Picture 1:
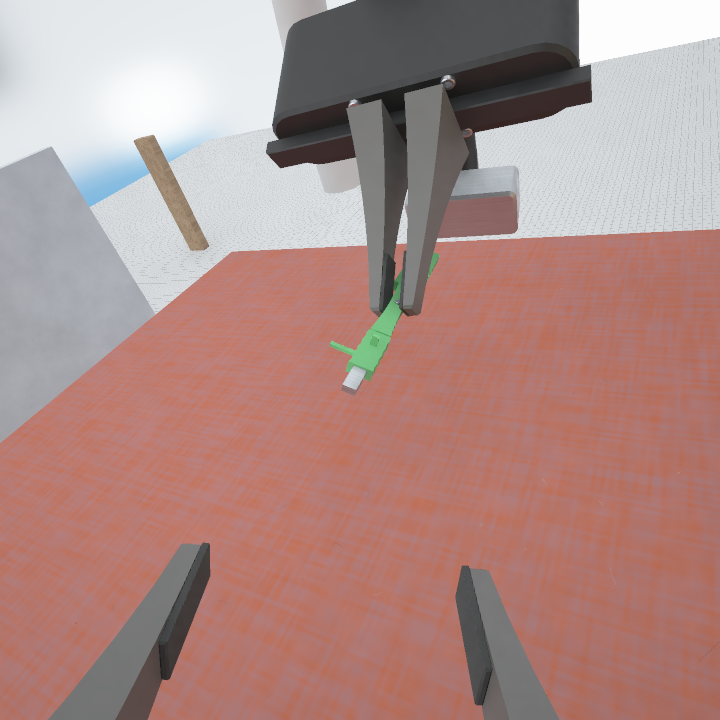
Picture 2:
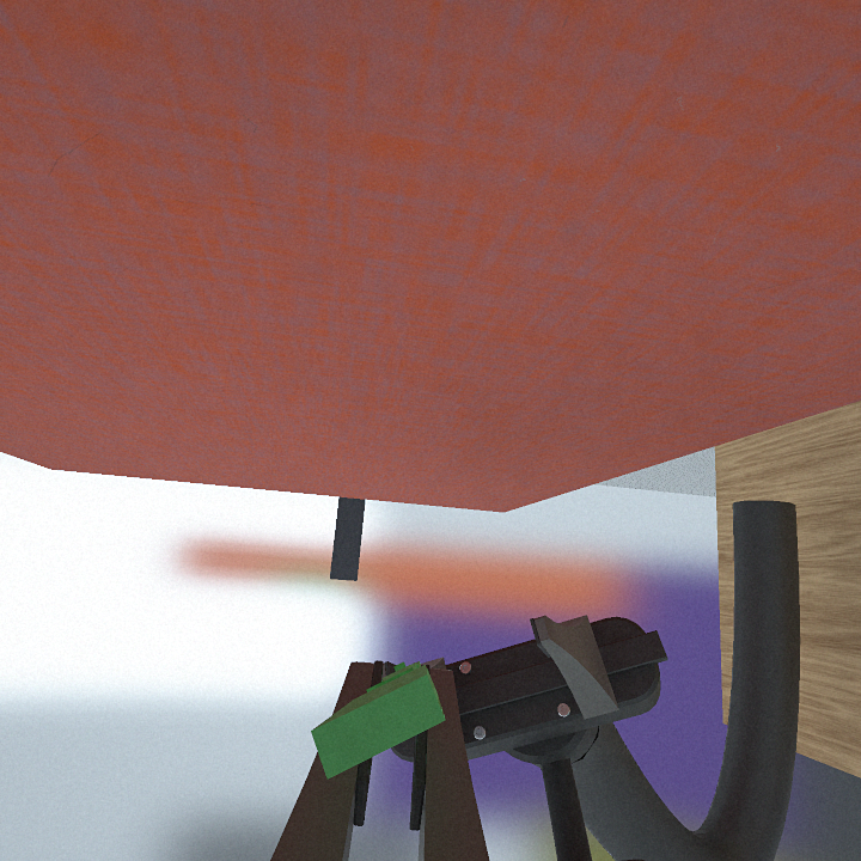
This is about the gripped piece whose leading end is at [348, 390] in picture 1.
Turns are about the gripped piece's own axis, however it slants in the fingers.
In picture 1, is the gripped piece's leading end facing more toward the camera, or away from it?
Toward
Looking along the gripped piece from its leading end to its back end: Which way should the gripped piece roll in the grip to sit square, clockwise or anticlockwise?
Anticlockwise
